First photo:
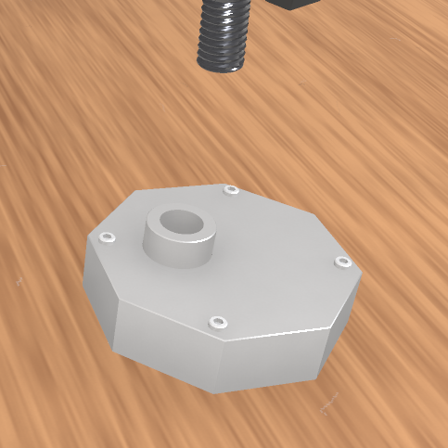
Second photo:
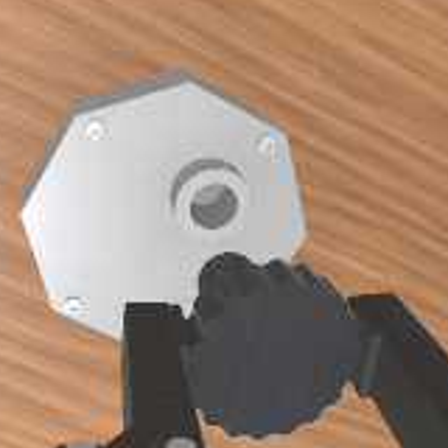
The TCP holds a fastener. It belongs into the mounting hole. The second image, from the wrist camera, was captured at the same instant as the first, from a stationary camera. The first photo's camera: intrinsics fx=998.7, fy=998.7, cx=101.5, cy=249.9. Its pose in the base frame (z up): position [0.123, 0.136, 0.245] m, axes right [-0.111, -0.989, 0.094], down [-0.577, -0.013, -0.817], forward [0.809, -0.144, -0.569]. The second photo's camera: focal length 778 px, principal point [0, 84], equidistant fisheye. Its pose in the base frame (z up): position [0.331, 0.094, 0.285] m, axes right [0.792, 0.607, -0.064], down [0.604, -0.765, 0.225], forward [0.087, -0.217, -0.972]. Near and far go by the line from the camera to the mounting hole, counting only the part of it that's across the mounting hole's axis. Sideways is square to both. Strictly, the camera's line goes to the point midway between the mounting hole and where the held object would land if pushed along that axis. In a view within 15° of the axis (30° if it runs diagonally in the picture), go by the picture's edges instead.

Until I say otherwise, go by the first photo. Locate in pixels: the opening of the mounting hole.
[181, 221]

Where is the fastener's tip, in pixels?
[220, 63]

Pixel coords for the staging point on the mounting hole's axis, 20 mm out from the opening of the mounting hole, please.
[189, 177]

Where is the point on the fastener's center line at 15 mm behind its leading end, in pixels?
[224, 20]

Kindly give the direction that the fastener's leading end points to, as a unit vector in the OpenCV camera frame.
[-0.03, 0.82, 0.58]

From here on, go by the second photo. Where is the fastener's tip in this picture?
[226, 279]

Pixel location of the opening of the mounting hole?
[214, 206]

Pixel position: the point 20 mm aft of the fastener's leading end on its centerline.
[246, 314]

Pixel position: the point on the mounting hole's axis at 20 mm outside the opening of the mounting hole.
[225, 229]

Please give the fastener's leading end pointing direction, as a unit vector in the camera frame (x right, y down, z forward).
[0.02, -0.17, 0.98]

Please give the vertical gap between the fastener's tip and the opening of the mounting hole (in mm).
73

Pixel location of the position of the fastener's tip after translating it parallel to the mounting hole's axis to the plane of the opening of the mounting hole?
[182, 181]

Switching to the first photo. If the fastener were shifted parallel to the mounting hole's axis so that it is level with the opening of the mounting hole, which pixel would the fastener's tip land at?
[188, 244]

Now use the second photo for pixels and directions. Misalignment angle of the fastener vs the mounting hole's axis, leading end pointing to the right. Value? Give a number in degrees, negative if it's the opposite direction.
-4

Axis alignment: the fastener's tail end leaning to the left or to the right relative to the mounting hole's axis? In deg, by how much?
4° right

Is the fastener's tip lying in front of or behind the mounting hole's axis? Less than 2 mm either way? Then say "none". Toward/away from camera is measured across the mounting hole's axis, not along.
in front

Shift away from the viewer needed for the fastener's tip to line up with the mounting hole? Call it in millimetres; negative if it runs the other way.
14

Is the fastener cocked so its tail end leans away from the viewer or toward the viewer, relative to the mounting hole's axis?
toward
